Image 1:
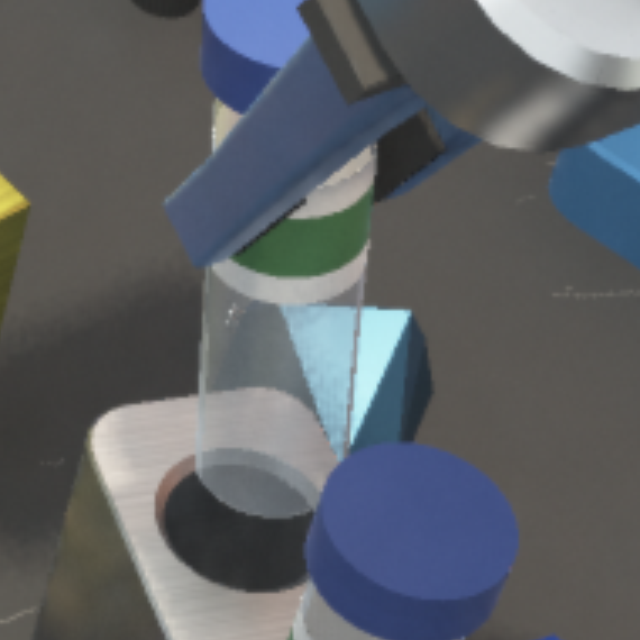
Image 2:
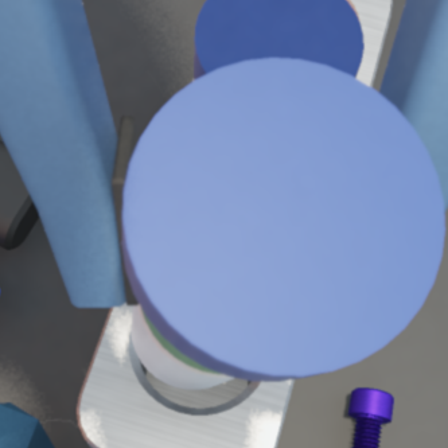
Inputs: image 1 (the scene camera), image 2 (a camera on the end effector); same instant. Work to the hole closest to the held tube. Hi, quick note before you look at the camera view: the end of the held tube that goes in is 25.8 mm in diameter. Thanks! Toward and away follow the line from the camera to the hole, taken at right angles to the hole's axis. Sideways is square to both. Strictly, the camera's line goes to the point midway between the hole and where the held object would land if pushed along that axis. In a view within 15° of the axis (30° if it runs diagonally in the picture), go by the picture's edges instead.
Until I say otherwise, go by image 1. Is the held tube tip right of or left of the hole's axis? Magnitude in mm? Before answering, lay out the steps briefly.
Tip at x=270, y=466, hole at x=245, y=519
Gap along the axis ≈ 13.8 mm
Pushed straight in, it lands at x=253, y=516
Its miss has a component of 7.4 px right
Scale that way ≈ 5.87 px/mm
Offset = 7.4 / 5.87 = 1.3 mm
So: right, 1.3 mm
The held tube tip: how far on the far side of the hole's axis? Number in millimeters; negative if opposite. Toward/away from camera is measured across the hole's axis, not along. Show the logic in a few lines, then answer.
Image 1: tip at x=270, y=466, hole at x=245, y=519
Image 2: tip at x=193, y=326, hole at x=200, y=343
Let g be the gap along the axis, d the offset away from image 1's camera, and s the offset to the right in image 1
s ≈ 1.3 mm
In image 1 it looks 10.0 mm out along the axis: 0.65 g + 0.76 d = 10.0
In image 2 it looks 3.4 mm out along the axis: 0.25 g - 0.67 d + 0.7 s = 3.4
Solving: g = 13.7 mm, d = 1.4 mm
So: +1.4
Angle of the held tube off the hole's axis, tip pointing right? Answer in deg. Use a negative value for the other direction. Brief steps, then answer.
Tip at x=270, y=466
50 mm back along its center line: x=286, y=250
If it were straight, that would be at x=334, y=271
The difference has a component of 52.6 px left
At about 6.27 px/mm, that's 52.6 / 6.27 = 8.4 mm
Its tail end leans asin(8.4 / 50) = 10° that way, so its tip points right
So: +10
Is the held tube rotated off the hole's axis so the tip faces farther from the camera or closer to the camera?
closer
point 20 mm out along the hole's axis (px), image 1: x=269, y=446
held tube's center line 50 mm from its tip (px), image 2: x=222, y=290
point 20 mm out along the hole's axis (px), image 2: x=202, y=319
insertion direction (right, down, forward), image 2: [-0.05, 0.37, 0.93]
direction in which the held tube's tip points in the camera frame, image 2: [-0.13, 0.22, 0.97]
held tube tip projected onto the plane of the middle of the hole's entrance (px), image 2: x=192, y=343
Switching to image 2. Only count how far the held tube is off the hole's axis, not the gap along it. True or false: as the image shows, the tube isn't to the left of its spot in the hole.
False
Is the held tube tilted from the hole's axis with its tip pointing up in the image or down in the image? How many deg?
up, 9 deg
